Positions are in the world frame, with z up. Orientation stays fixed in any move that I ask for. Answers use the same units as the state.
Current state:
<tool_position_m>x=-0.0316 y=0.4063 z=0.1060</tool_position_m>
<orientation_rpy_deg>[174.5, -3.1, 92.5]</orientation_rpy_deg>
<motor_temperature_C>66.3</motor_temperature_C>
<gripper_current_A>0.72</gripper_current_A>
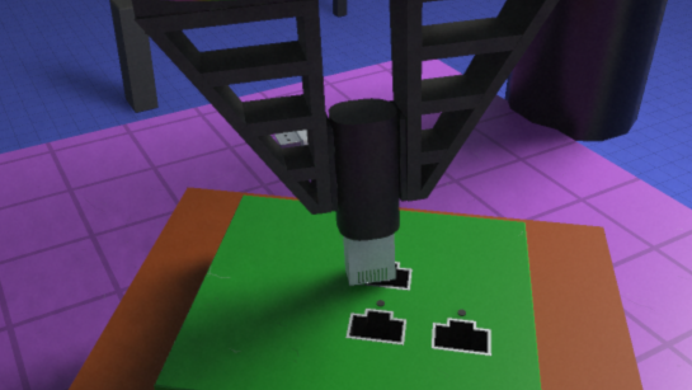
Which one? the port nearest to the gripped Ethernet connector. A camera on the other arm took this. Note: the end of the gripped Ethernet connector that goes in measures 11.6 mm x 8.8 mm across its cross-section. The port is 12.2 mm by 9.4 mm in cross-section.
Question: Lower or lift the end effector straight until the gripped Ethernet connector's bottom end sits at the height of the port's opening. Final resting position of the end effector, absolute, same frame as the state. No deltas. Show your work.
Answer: Now at x=-0.0316 y=0.4063 z=0.1060
Move by x=0.0000 y=0.0000 z=-0.0008
x: -0.0316 + 0.0000 = -0.0316
y: 0.4063 + 0.0000 = 0.4063
z: 0.1060 - 0.0008 = 0.1052
So: x=-0.0316 y=0.4063 z=0.1052

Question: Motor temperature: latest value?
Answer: 66.3 C
